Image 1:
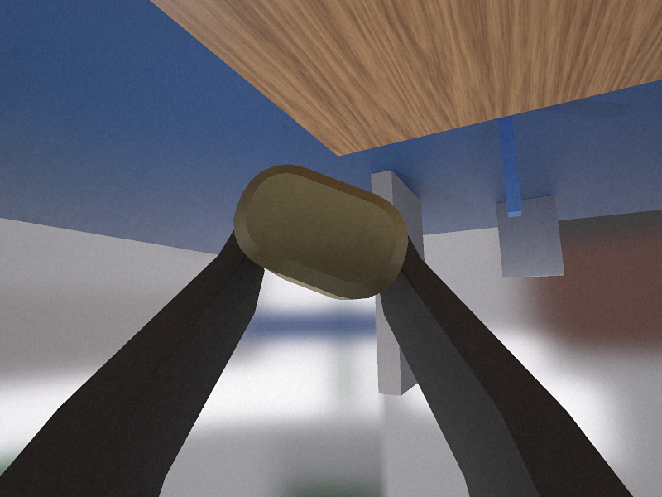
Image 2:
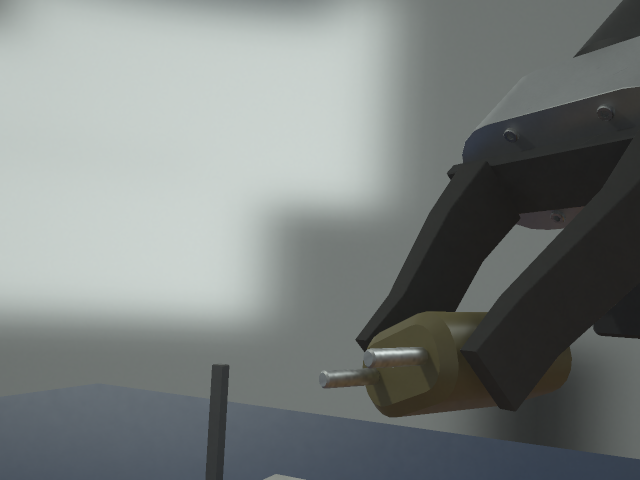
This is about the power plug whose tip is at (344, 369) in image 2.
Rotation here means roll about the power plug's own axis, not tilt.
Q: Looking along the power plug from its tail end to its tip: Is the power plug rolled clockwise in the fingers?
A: Yes
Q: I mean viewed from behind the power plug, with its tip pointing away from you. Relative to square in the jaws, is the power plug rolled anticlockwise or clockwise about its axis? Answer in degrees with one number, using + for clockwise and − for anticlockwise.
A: 20
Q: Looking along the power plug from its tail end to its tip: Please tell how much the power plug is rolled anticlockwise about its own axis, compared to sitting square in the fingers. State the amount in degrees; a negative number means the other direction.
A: -20
